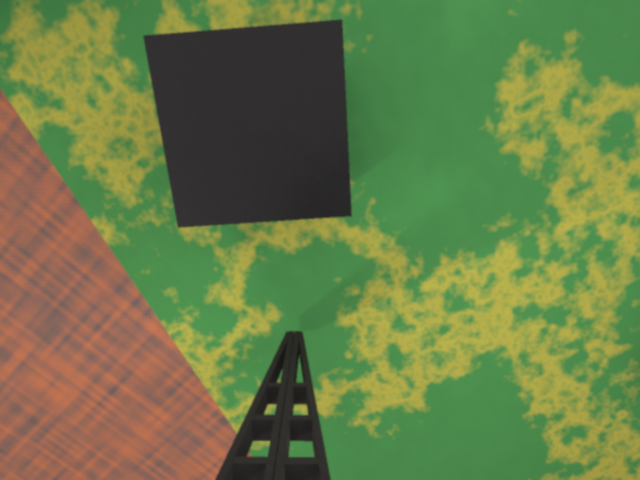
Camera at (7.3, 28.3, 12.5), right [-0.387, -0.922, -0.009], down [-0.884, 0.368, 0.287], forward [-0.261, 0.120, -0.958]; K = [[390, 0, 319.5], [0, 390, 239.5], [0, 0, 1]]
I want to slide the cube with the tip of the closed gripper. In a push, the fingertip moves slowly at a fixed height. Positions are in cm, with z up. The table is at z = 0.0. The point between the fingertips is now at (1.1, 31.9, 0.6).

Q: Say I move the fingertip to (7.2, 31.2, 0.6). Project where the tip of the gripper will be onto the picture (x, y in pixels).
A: (235, 162)

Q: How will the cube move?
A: It slides, and turns clockwise by about 15° (seen from above).
